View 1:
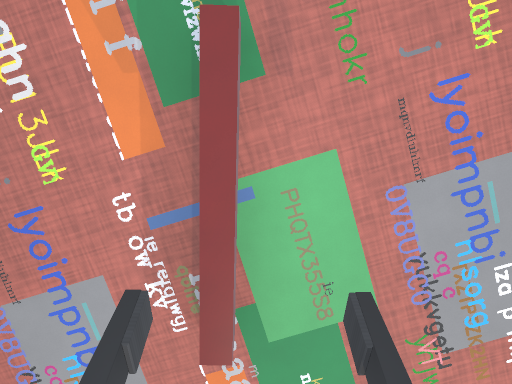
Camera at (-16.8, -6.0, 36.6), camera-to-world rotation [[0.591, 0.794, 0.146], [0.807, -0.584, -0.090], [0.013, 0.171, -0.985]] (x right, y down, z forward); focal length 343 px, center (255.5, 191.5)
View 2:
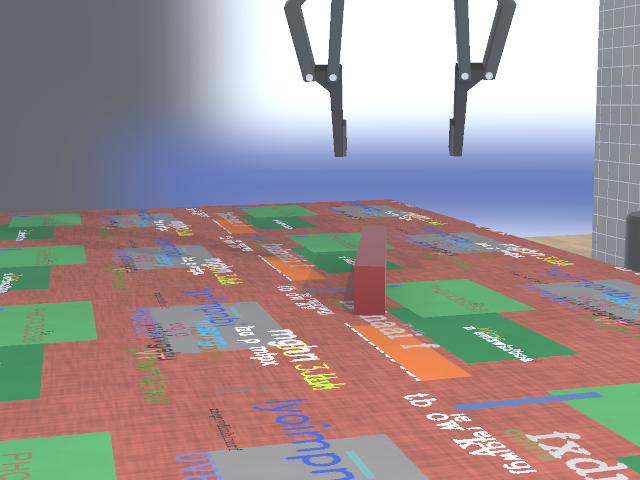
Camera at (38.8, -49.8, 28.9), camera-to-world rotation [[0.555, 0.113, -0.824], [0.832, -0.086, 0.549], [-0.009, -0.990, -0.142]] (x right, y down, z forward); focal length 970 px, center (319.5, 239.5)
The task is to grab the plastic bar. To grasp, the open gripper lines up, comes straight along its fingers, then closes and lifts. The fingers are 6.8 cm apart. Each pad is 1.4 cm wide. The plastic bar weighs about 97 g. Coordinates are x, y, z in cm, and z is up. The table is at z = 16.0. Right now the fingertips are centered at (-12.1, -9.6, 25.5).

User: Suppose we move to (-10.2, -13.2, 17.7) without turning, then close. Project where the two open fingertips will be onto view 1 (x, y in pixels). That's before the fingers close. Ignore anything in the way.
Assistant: (160, 296) and (276, 297)

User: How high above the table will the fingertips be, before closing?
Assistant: 1.7 cm

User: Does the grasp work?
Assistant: Yes.
